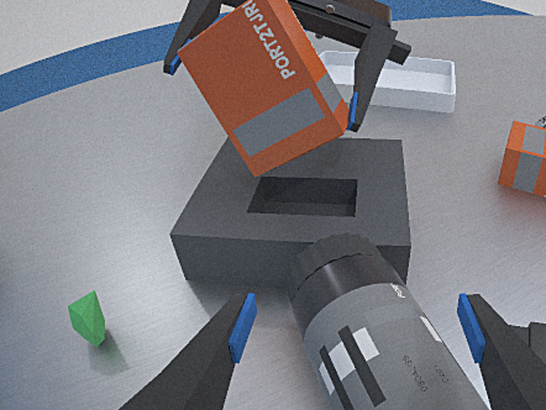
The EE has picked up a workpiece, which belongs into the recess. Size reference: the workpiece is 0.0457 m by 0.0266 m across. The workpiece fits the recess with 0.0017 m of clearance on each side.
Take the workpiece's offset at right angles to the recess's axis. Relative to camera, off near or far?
Far

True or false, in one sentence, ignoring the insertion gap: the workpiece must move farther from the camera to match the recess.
False, it must not move farther from the camera.

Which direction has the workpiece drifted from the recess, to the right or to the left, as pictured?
It has drifted to the right.

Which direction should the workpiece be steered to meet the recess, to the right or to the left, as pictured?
It should be steered to the left.

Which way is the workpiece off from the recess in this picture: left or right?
right

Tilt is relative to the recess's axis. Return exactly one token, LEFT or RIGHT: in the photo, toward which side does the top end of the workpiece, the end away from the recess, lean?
LEFT

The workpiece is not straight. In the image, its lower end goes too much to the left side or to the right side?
right

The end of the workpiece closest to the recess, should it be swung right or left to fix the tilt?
It should be swung left.

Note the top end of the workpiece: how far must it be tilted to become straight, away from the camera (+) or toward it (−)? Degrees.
-16.0°

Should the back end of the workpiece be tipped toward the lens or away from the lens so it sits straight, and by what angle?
Toward the lens, 16.0°

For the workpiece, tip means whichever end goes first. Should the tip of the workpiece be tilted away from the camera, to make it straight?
Yes
